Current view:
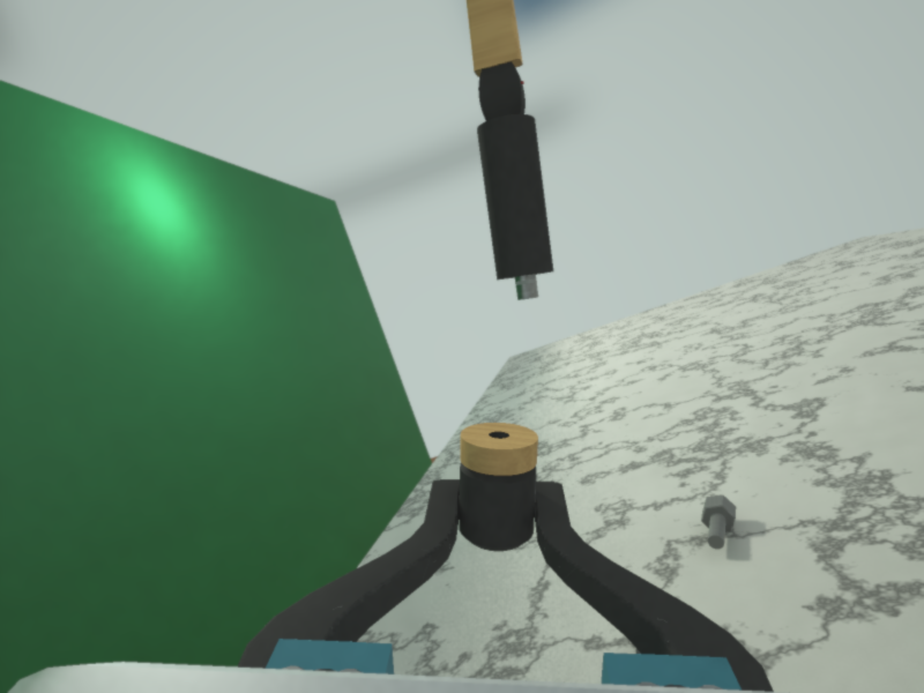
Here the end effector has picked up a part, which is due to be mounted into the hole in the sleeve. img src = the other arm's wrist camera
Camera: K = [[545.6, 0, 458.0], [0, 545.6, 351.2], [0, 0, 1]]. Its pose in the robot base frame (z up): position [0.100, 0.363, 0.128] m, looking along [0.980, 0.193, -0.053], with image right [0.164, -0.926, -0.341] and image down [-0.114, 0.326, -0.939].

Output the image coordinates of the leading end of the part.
[528, 298]

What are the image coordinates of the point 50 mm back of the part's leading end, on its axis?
[495, 43]

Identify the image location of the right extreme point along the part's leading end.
[538, 297]

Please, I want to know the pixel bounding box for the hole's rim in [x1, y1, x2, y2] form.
[488, 431, 509, 438]

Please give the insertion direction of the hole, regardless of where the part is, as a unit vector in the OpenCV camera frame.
[-0.02, 0.98, 0.20]

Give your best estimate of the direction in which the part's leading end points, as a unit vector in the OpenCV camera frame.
[0.14, 0.99, 0.10]

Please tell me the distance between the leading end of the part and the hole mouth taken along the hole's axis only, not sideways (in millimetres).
30 mm

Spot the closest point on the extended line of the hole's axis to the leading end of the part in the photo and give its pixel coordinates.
[503, 297]

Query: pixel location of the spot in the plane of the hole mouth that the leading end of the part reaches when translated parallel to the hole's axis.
[522, 439]

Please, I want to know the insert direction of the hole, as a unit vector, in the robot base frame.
[0.08, 0.37, -0.93]

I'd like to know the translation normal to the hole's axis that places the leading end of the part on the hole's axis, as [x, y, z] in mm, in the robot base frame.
[1.8, 4.7, 2.1]

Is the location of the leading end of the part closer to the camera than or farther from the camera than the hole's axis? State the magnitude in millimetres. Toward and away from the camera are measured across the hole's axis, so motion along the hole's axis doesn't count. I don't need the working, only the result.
closer, 2 mm

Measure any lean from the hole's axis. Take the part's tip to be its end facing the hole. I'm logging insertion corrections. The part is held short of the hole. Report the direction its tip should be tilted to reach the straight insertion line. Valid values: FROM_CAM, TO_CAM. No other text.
FROM_CAM

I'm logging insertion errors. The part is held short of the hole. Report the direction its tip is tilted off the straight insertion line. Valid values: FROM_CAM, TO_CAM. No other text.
TO_CAM

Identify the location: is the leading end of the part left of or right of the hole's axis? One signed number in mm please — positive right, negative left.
+5

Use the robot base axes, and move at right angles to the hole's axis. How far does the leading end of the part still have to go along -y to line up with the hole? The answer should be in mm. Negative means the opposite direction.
-5
